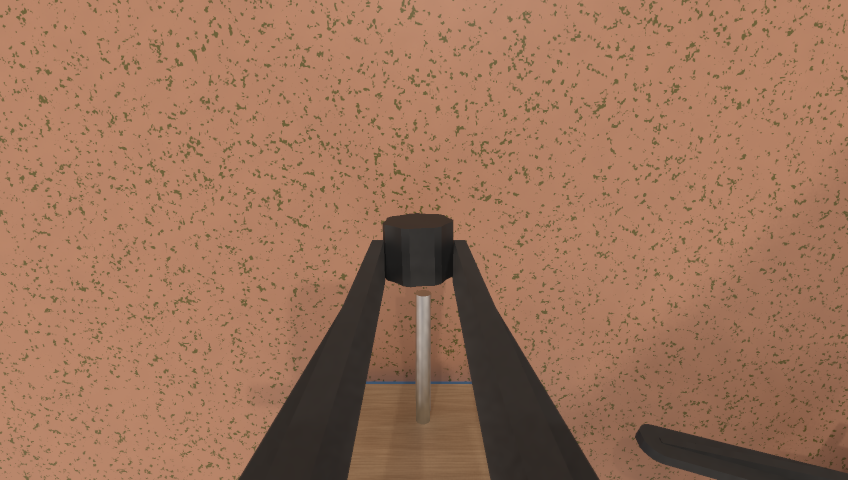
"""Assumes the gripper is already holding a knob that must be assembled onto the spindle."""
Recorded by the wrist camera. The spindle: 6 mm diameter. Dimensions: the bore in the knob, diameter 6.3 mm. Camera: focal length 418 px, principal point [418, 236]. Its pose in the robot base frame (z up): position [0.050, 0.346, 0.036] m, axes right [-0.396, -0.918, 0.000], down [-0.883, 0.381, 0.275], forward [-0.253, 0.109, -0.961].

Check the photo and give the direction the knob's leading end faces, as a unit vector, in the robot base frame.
[-0.93, 0.38, 0.02]
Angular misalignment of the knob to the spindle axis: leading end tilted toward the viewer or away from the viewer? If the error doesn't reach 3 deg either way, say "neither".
neither
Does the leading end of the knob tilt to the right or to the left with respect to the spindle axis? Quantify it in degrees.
right, 1 deg
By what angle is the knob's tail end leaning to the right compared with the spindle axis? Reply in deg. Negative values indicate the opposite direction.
-1
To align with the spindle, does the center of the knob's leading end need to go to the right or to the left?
right
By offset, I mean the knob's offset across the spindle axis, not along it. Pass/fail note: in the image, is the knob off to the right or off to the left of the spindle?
Off to the left
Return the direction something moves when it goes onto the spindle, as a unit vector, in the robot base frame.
[-0.92, 0.40, 0.00]
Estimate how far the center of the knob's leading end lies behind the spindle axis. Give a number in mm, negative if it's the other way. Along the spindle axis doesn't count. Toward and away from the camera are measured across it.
-4
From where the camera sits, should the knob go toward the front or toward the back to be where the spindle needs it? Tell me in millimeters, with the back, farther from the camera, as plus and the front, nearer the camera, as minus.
+4 mm
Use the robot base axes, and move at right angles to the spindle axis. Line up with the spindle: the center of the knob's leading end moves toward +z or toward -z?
-z
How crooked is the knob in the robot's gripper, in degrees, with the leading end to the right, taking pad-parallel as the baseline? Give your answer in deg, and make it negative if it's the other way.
+1
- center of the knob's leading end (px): [419, 274]
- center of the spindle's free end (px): [423, 293]
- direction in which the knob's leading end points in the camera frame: [0.02, 0.97, 0.26]
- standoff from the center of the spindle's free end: 9 mm
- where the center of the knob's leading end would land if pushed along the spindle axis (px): [419, 297]
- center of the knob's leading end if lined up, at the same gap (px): [423, 271]
